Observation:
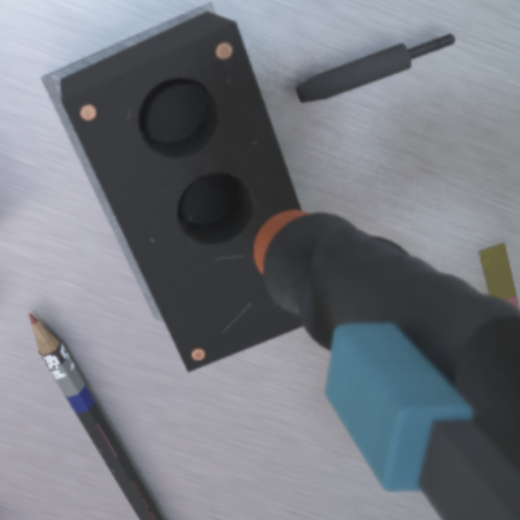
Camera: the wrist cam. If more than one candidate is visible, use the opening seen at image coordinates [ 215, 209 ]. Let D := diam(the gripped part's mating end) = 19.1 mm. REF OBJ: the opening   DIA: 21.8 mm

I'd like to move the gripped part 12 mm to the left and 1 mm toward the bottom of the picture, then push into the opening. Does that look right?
No. Tilt the gripped part's back end 10° toward the bottom of the picture, pivoting on its tip. Then make that move, and push it straight in.
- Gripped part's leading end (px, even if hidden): (291, 247)
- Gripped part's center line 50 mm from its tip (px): (391, 319)
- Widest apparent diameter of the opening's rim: 77 px
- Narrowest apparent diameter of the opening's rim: 69 px
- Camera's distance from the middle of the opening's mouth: 19.3 cm
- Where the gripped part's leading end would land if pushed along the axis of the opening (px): (256, 205)
